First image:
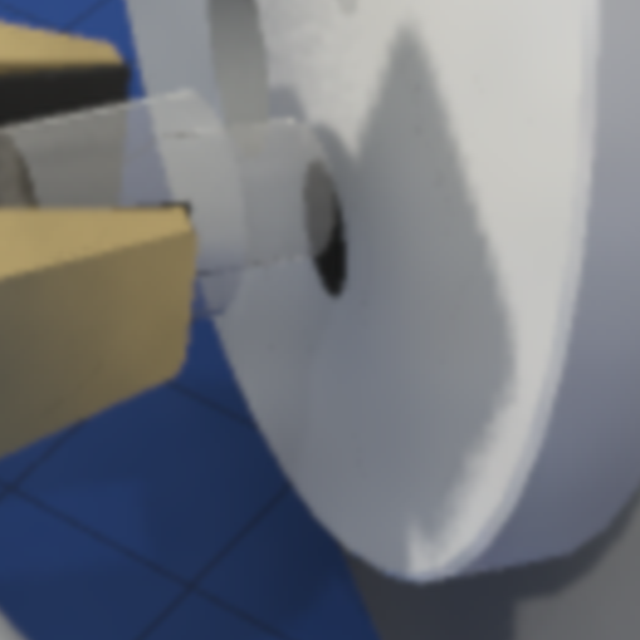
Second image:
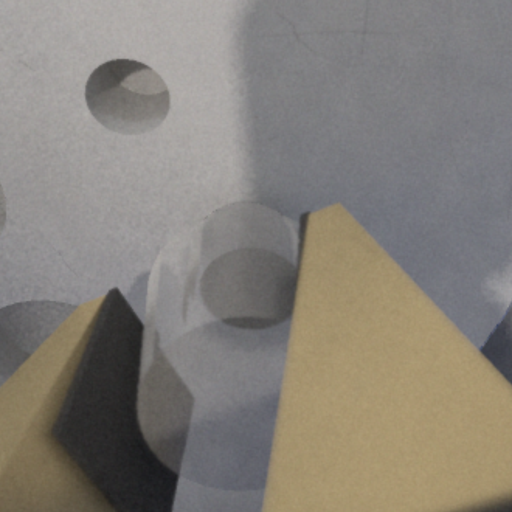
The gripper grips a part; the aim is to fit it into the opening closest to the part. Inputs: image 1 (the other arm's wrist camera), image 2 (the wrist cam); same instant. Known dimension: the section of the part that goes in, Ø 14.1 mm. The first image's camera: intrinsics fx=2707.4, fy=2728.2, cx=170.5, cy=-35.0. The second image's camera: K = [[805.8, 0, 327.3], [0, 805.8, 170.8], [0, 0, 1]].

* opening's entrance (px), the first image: x=324, y=228
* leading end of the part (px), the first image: x=304, y=187
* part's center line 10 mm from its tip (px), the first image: x=214, y=200
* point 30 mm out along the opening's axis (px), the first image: x=44, y=272
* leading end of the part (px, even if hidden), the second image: x=245, y=249
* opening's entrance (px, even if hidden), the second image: x=251, y=290
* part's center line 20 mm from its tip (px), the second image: x=245, y=336
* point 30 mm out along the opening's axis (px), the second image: x=236, y=467
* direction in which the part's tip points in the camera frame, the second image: [-0.09, -0.37, 0.92]
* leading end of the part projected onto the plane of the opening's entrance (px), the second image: x=247, y=232
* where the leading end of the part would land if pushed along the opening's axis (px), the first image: x=341, y=182
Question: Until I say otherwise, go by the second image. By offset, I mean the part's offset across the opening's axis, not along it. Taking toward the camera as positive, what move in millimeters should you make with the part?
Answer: -9.7 mm
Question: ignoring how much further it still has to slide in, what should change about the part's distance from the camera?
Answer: make it farther
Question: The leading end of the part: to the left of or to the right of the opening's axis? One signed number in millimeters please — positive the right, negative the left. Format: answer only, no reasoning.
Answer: -1.4
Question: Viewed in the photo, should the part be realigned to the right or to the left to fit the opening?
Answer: Right
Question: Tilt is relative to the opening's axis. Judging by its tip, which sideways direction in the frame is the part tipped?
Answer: Left
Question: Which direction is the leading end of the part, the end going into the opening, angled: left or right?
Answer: left
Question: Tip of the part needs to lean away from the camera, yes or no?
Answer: No
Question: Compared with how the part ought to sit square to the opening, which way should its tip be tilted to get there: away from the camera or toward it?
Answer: Toward it
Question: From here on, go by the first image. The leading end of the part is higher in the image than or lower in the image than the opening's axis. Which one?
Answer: higher
